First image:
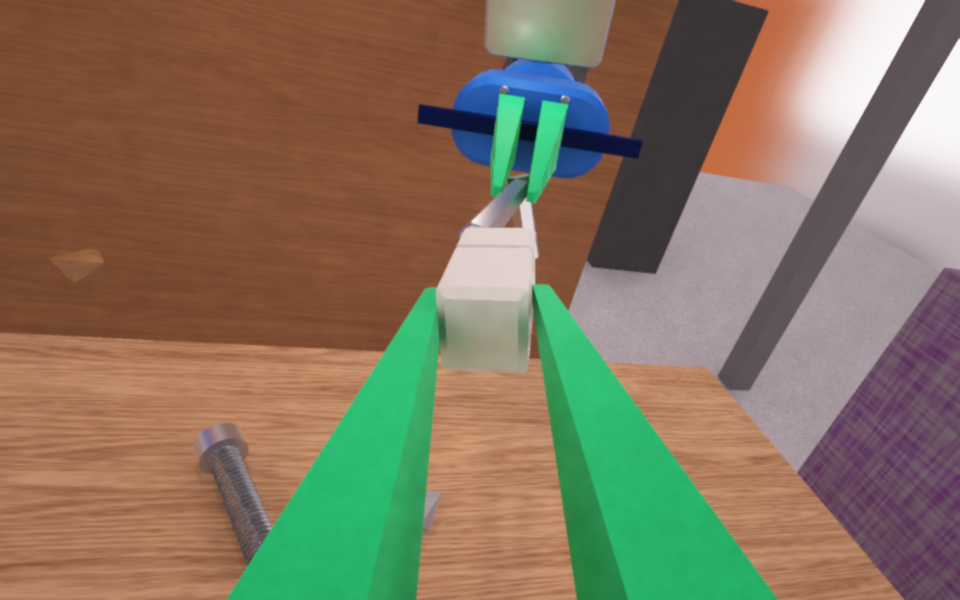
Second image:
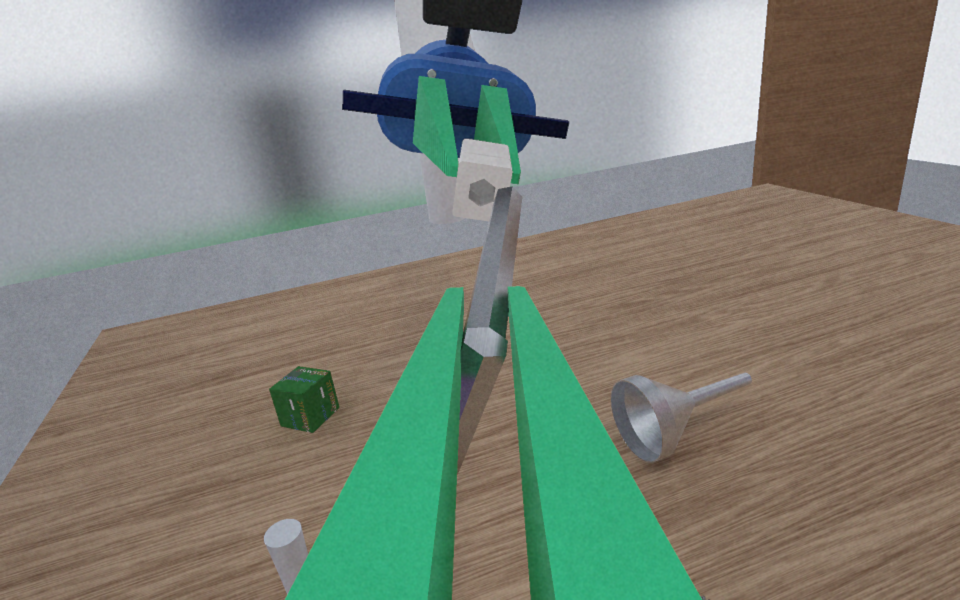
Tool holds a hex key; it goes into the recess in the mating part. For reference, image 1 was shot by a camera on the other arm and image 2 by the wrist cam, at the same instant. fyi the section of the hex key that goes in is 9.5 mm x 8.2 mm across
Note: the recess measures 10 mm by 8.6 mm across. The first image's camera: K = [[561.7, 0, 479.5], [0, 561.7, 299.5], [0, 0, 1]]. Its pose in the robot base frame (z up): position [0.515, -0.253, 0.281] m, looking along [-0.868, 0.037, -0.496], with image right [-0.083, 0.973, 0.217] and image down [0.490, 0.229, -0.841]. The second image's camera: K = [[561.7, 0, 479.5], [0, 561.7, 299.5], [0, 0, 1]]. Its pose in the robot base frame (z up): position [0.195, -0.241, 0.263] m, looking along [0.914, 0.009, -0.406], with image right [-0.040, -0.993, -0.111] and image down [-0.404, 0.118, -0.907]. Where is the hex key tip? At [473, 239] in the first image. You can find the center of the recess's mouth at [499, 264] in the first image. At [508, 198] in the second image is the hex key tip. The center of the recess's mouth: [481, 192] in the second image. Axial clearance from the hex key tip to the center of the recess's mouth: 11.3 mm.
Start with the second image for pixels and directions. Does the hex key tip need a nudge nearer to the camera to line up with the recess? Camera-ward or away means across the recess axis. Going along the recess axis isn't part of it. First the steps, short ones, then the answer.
The second image: leading end at [508, 198], recess at [481, 192]
The first image: leading end at [473, 239], recess at [499, 264]
Let g be the gap along the axis, d the offset away from the second image's camera, and s the offset to the right in the second image
s ≈ 8.5 mm
In the second image it looks 1.7 mm out along the axis: 0.29 g + 0.96 d - 0.07 s = 1.7
In the first image it looks 4.9 mm out along the axis: 0.38 g - 0.92 d - 0.04 s = 4.9
Solving: g = 11.3 mm, d = -1.0 mm
So: No
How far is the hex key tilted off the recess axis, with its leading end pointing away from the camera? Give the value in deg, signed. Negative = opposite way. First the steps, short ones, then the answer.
If it were straight, the hex key would be seen about 17° from end-on
It's seen about 21° from end-on
Its tail end leans 21 - 17 = 4° further from the camera, so its leading end points nearer to the camera
So: -4
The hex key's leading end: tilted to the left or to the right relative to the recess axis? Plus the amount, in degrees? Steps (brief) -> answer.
Leading end at [508, 198]
50 mm back along its center line: [494, 273]
If it were straight, that would be at [515, 261]
The difference has a component of 20.9 px to the left
At about 4.12 px/mm, that's 20.9 / 4.12 = 5.1 mm
Its tail end leans asin(5.1 / 50) = 6° that way, so its leading end points to the right
So: 6 degrees right
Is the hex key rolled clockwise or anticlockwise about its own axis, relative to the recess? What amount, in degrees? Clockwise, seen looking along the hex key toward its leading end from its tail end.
8 degrees clockwise
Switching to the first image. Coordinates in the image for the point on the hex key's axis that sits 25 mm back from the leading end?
[491, 219]
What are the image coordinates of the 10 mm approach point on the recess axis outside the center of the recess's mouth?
[503, 250]
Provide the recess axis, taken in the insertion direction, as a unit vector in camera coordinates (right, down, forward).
[-0.12, 0.43, -0.89]
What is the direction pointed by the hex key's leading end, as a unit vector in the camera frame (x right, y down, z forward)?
[-0.21, 0.35, -0.91]
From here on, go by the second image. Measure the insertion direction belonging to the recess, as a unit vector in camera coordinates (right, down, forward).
[0.01, -0.46, 0.89]
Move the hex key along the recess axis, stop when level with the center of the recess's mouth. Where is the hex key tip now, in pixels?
[506, 188]
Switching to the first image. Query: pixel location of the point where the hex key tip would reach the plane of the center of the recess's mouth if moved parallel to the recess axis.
[467, 253]
